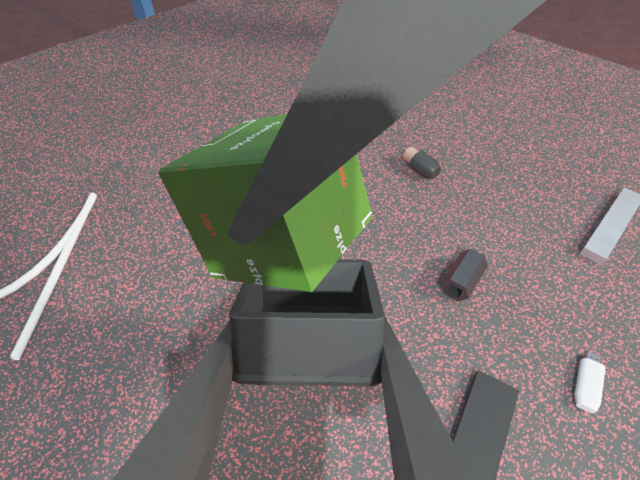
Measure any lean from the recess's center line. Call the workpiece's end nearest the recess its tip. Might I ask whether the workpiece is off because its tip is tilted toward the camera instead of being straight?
No
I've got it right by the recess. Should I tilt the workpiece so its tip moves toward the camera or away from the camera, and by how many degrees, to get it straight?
Tip toward the camera, 9°
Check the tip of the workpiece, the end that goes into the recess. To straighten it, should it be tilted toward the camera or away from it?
Toward the camera
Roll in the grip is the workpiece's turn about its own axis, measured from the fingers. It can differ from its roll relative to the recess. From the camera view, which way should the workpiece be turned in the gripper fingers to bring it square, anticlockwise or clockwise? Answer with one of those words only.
anticlockwise
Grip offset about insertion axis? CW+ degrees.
+22°
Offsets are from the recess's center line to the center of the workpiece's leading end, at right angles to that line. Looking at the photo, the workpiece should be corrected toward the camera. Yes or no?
No
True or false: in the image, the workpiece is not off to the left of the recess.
False
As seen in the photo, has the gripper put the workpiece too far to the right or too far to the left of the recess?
It has put it too far to the left.
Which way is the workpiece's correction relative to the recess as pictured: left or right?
Right
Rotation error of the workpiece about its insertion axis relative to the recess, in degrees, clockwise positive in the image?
+31
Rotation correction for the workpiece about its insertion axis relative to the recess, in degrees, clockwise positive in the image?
-31
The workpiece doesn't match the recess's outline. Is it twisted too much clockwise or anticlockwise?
clockwise
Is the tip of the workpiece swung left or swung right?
It's swung right.
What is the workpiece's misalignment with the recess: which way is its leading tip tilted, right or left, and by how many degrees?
Right, 17 degrees
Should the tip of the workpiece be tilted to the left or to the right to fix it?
The tip should be tilted to the left.
